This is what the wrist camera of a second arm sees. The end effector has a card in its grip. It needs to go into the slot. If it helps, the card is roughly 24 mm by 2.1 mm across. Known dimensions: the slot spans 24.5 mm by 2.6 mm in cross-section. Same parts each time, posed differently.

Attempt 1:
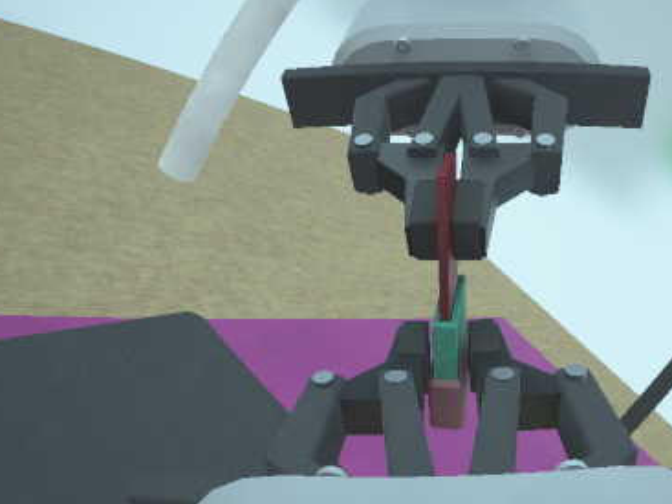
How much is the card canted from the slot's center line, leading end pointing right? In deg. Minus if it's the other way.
0

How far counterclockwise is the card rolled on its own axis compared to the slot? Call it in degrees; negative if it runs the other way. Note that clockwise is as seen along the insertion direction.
0

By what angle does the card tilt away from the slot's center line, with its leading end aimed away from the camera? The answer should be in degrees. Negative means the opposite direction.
0

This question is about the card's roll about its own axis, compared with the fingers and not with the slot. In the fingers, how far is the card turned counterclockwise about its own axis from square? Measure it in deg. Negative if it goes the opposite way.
0

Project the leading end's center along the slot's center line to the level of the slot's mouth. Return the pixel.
[450, 297]

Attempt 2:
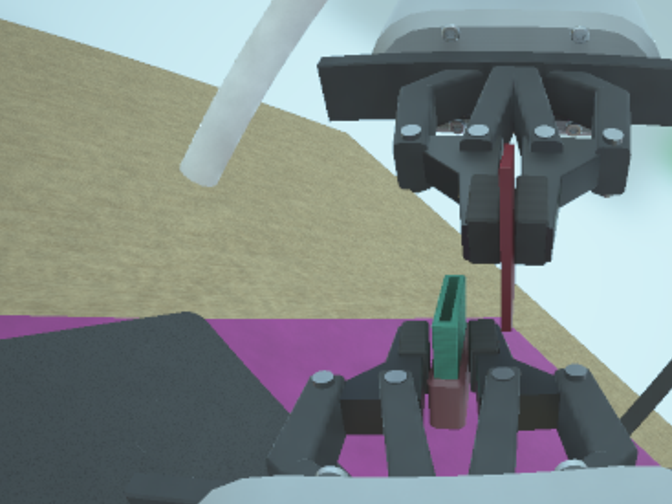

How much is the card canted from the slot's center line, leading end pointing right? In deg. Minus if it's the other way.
1

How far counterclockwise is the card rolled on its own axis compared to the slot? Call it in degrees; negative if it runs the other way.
-2

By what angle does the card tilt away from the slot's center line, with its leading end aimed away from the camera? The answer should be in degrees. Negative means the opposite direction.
0

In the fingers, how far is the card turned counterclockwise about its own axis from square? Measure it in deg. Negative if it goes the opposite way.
0

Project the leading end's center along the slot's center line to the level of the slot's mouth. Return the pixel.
[508, 323]

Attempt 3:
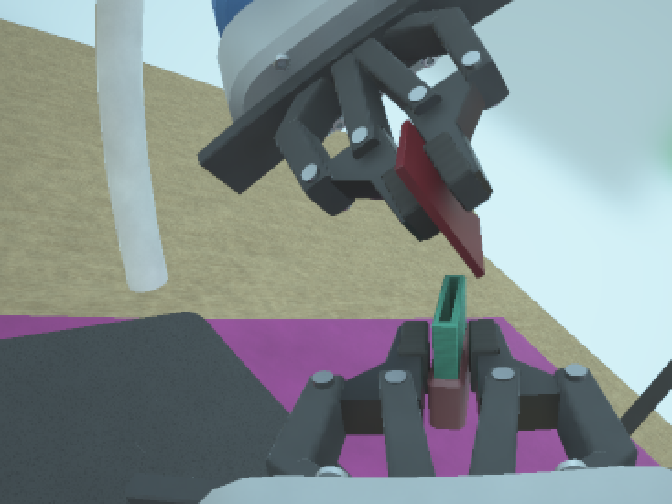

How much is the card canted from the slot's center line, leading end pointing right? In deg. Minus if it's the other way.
31

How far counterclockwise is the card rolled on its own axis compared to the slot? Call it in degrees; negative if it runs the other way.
2

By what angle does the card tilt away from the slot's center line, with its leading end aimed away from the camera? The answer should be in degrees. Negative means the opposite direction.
15

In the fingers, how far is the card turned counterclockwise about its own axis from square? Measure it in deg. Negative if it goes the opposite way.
-12

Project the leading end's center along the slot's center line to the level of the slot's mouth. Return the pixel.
[478, 286]

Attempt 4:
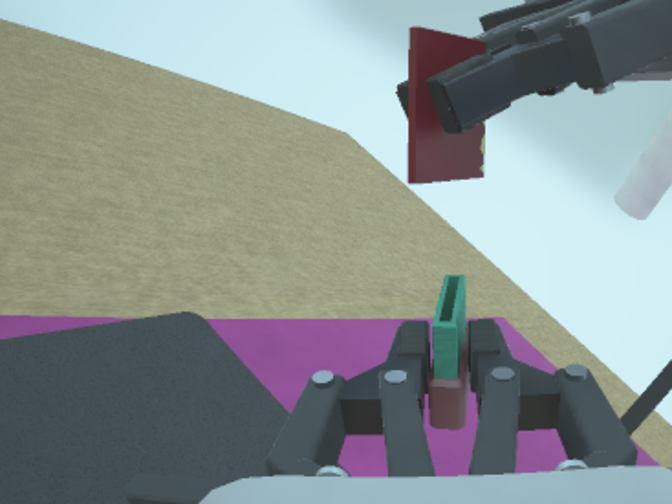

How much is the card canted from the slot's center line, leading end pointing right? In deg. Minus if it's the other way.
-1

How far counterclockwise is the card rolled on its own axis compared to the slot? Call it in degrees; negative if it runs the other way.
-33

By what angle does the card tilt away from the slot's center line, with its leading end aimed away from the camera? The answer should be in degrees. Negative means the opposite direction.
-9

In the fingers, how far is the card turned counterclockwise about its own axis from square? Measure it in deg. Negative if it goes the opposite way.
21

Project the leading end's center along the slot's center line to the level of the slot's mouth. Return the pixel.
[451, 297]

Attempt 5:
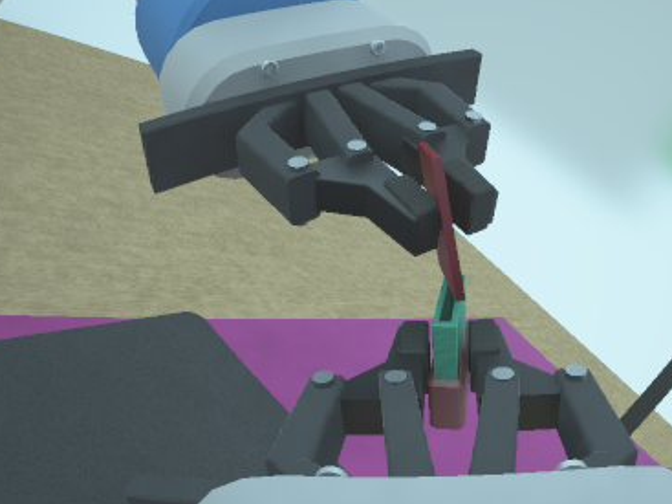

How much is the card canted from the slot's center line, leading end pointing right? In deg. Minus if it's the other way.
8

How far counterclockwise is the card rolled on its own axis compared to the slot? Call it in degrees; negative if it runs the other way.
16

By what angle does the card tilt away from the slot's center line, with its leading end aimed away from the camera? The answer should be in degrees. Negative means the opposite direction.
-1

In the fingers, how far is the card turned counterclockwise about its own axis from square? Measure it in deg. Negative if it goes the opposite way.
-26

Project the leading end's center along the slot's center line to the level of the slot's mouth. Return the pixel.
[451, 293]

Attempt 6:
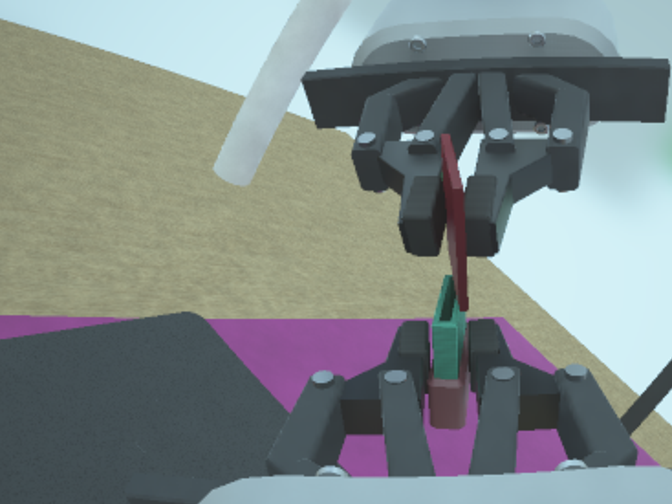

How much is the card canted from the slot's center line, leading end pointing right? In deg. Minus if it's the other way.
2

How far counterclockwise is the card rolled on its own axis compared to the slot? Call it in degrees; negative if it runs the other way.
11

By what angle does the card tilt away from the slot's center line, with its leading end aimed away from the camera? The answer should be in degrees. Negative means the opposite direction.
16

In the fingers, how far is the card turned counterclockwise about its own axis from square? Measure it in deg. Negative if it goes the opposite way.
16

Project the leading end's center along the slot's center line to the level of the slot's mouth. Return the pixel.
[457, 291]
